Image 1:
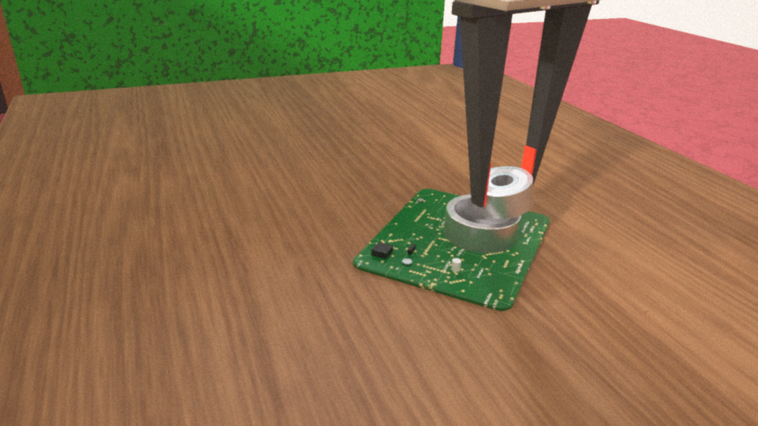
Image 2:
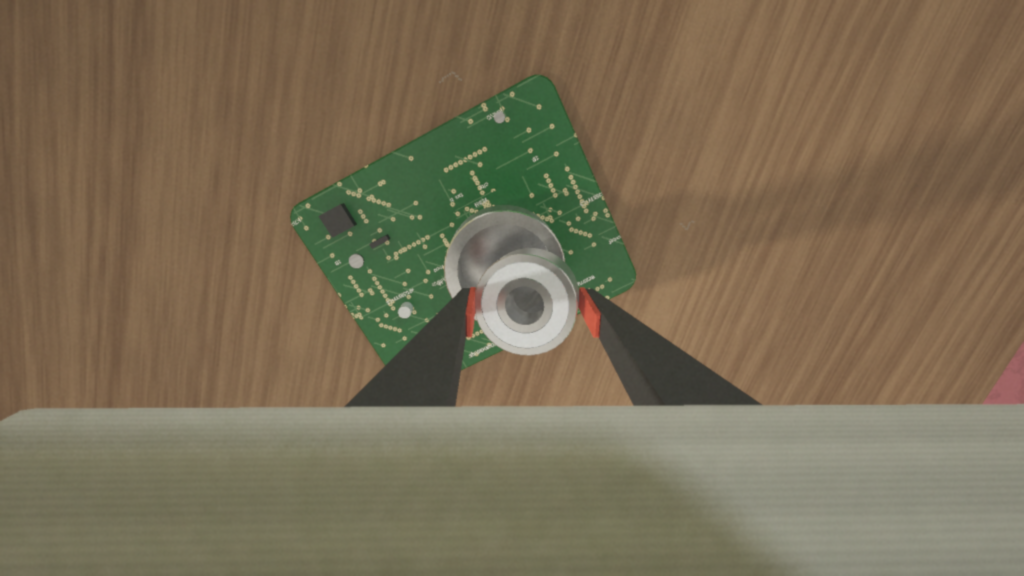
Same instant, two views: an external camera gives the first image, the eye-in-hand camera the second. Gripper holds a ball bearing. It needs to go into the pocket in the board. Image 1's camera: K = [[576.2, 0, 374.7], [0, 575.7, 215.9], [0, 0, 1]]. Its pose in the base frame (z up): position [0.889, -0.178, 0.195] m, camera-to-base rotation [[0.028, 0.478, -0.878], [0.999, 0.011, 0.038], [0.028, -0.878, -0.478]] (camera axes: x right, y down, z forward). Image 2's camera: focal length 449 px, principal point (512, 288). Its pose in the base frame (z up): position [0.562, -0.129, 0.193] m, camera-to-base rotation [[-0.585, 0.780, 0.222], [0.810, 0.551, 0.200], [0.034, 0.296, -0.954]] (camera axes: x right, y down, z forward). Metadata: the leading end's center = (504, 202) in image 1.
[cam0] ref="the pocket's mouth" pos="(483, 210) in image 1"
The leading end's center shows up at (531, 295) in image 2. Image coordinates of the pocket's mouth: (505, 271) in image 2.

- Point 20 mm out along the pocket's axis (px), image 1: (487, 179)
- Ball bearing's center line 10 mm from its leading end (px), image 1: (502, 188)
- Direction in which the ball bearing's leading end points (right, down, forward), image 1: [0.19, 0.83, 0.52]
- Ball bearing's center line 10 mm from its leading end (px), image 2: (526, 302)
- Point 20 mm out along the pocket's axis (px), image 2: (506, 288)
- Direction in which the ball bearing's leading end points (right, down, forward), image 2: [0.18, -0.21, 0.96]
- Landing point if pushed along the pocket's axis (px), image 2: (529, 290)
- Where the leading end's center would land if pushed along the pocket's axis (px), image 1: (503, 211)
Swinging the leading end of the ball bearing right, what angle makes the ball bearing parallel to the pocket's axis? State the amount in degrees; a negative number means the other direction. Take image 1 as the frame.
-11.6
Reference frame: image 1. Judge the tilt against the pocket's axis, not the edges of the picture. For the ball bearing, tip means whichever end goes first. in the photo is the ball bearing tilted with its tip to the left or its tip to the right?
right
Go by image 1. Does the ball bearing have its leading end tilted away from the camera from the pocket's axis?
Yes
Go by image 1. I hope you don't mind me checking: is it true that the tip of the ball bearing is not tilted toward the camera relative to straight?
Yes
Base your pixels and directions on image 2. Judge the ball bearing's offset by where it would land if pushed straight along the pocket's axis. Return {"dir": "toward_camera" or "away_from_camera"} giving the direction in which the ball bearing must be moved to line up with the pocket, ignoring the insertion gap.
{"dir": "toward_camera"}
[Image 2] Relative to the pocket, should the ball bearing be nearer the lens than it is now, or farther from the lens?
Nearer
